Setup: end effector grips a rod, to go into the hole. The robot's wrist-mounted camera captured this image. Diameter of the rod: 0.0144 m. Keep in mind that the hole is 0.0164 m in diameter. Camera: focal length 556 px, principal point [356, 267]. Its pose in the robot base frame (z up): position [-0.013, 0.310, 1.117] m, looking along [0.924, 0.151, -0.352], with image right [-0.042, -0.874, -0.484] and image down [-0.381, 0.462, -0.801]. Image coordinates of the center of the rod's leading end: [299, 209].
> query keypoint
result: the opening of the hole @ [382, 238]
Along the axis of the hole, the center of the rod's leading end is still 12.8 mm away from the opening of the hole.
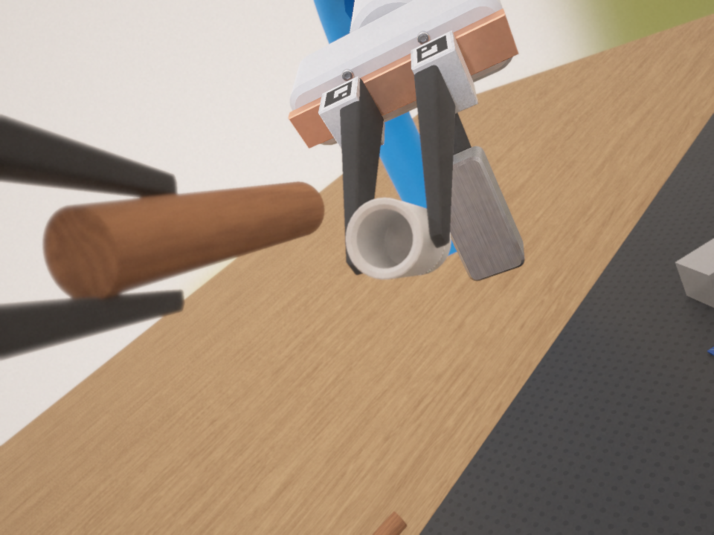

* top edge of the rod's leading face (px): [300, 181]
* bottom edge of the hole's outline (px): [379, 268]
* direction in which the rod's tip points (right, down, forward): [0.36, -0.19, 0.92]
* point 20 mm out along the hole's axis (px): [354, 236]
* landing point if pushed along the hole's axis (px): [320, 212]
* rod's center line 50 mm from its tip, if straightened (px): [167, 187]
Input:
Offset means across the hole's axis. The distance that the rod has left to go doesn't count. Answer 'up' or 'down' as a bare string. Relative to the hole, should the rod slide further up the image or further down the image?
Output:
down
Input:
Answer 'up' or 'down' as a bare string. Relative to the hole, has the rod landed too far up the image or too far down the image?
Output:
up
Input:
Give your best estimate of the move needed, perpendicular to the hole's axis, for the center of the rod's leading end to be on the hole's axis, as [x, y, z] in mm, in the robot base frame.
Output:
[-10.1, -12.5, -12.2]
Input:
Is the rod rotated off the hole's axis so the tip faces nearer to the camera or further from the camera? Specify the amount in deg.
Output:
further, 2 deg
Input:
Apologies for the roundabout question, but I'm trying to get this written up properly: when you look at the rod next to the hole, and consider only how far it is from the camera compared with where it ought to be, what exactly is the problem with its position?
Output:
It's too far from the camera
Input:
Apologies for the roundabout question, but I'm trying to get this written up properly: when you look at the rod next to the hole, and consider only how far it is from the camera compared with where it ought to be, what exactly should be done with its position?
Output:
Move it closer to the camera
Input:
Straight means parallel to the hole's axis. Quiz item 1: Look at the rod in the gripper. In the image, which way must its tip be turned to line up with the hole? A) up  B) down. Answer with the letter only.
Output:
B
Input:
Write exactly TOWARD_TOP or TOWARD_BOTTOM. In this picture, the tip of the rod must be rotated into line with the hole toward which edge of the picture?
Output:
TOWARD_BOTTOM
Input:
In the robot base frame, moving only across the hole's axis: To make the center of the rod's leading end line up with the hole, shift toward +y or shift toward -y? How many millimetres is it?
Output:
-y, 13 mm
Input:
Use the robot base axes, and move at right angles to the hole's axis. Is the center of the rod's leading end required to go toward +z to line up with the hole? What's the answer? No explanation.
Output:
no
